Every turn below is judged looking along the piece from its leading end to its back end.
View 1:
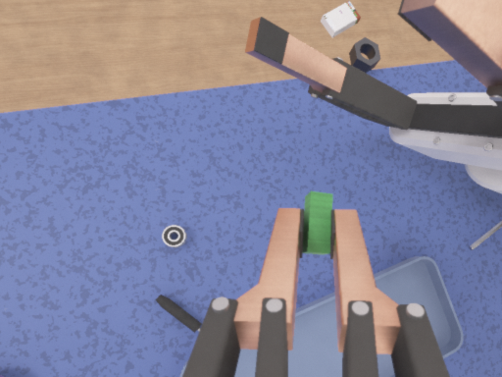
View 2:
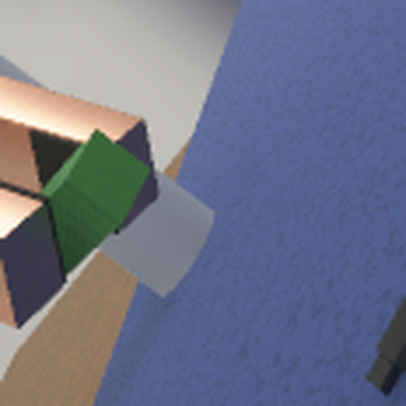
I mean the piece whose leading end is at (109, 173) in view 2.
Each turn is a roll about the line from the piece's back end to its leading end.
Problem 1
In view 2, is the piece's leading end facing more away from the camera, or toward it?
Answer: Toward
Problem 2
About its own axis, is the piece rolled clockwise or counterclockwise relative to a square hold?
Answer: Counterclockwise
